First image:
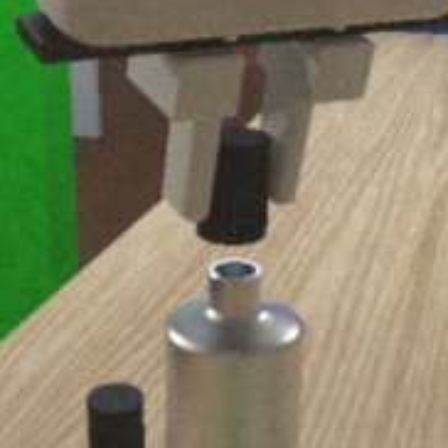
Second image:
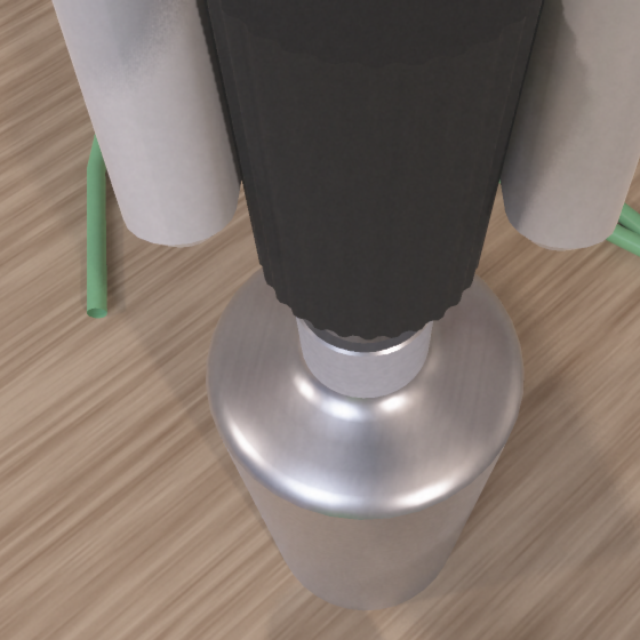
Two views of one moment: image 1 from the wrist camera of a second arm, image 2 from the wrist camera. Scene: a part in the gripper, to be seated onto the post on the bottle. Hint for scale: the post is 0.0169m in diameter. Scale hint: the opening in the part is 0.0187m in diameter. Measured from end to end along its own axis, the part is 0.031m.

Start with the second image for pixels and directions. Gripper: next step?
Move the part 1.8 mm away from the camera. Then slide it straight on.
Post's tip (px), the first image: [235, 269]
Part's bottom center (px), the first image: [231, 232]
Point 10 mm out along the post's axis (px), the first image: [235, 239]
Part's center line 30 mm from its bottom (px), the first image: [232, 139]
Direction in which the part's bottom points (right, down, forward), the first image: [0.00, 0.94, 0.35]
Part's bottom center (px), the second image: [369, 242]
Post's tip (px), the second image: [364, 290]
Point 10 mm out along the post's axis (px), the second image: [364, 239]
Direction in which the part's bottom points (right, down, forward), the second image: [-0.02, 0.40, 0.91]
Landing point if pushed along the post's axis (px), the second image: [369, 304]
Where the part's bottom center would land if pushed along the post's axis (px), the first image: [231, 267]
